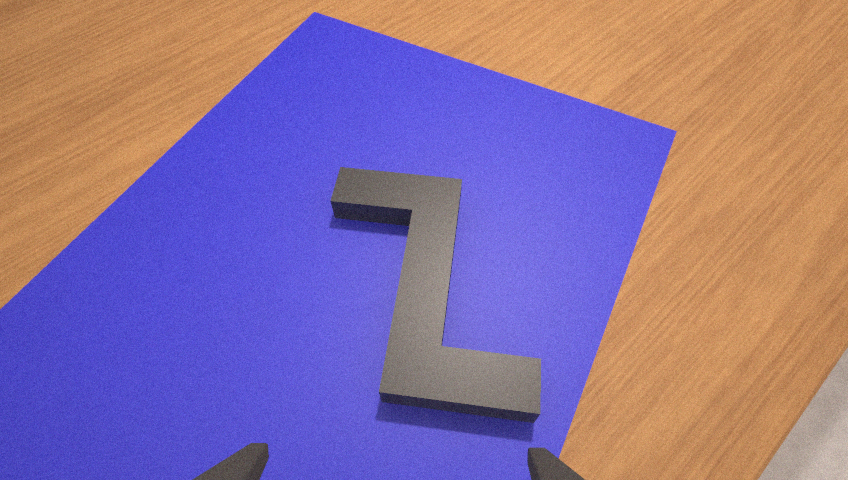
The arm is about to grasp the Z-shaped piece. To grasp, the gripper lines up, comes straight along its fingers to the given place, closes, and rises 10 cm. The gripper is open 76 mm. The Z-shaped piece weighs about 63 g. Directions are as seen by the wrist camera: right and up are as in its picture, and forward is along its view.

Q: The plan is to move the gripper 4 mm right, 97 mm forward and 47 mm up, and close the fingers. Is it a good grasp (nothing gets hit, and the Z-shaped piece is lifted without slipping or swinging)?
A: Yes

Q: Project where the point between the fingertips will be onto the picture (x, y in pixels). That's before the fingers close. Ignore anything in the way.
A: [417, 271]

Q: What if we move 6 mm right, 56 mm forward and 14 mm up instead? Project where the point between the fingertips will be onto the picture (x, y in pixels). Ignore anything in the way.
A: [419, 359]

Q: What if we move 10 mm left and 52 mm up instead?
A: [363, 276]

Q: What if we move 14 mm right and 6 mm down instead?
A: [446, 473]
